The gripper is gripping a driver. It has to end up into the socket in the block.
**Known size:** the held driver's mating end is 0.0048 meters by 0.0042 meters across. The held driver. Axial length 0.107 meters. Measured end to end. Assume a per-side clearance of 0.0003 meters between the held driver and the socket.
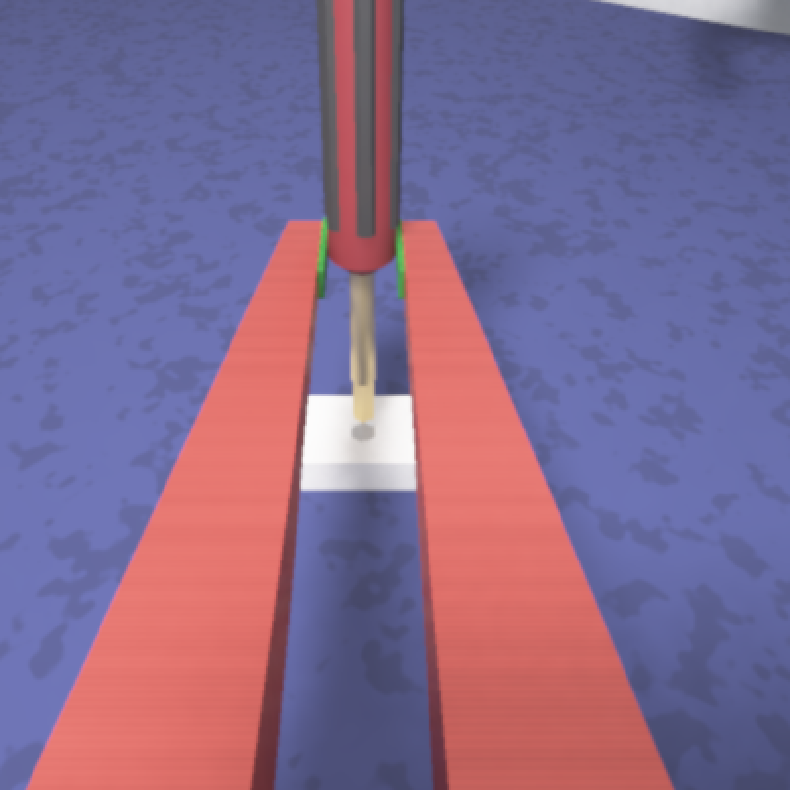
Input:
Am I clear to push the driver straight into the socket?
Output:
Yes. It's lined up and straight, so push it straight in.
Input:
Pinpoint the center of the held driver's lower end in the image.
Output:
[363, 414]
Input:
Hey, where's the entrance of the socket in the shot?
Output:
[363, 430]
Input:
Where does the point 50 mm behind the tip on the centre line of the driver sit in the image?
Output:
[361, 201]
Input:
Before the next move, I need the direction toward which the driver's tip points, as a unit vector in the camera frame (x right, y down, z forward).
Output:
[0.00, 0.87, 0.49]
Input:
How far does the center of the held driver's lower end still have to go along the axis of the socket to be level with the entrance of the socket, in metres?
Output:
0.0042 m
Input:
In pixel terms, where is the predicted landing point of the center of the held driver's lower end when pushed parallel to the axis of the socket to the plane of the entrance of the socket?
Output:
[363, 429]
